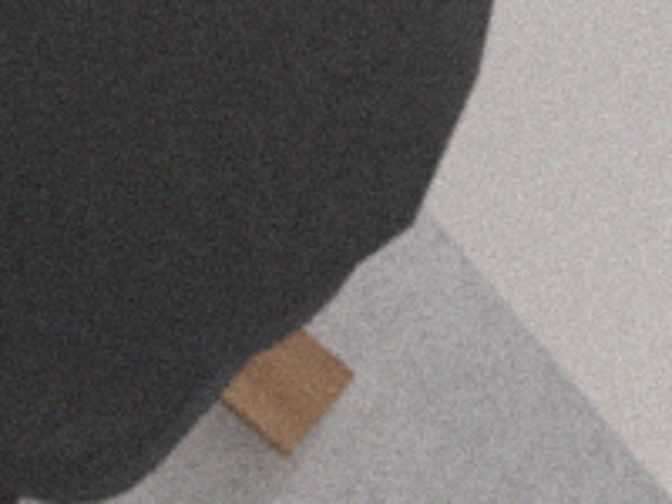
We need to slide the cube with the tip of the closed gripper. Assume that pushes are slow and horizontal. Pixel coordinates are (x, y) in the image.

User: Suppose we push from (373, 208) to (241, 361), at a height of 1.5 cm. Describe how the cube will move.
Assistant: It slides, and turns counterclockwise by about 55° (seen from above).
